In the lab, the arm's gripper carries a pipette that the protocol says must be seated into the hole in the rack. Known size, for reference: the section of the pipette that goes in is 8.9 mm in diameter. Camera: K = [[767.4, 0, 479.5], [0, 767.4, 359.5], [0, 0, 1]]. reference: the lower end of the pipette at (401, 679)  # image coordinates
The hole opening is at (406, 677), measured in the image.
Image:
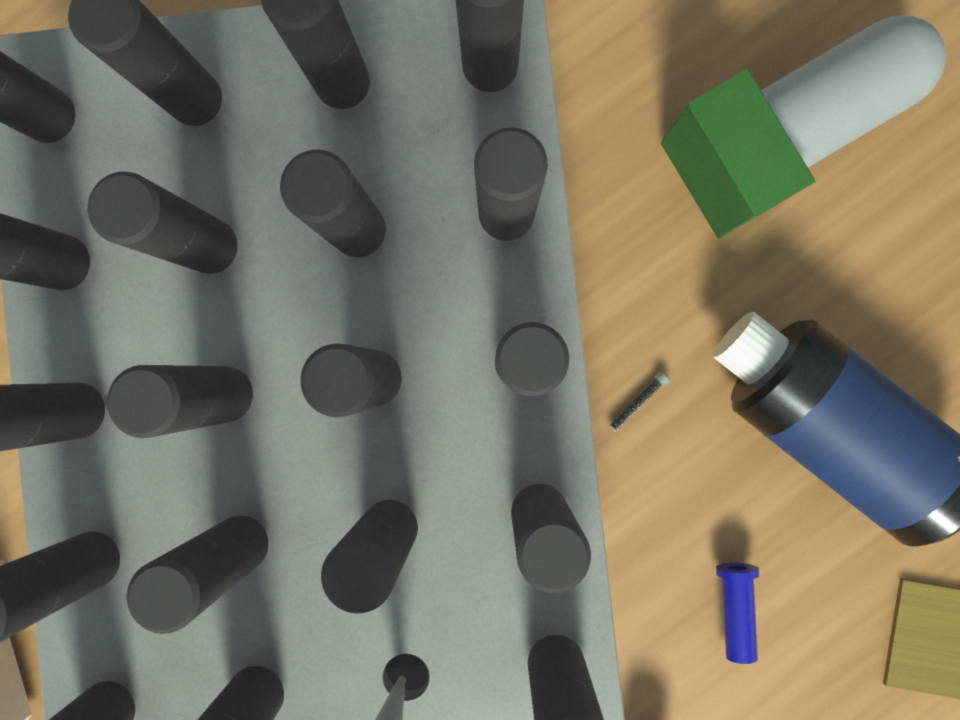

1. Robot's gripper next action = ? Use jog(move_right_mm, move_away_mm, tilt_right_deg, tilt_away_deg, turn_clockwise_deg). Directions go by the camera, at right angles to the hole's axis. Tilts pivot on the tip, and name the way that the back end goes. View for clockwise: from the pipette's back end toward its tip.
jog(0.9, -0.7, 0, 0, 0)
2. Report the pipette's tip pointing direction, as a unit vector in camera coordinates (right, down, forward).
[0.02, 0.02, 1.00]
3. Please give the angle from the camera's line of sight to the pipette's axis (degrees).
22.6°
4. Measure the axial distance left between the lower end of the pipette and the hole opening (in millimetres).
0.2 mm
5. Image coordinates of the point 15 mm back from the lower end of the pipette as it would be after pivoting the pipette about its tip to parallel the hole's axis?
(393, 706)
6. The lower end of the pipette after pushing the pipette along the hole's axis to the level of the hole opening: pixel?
(401, 678)
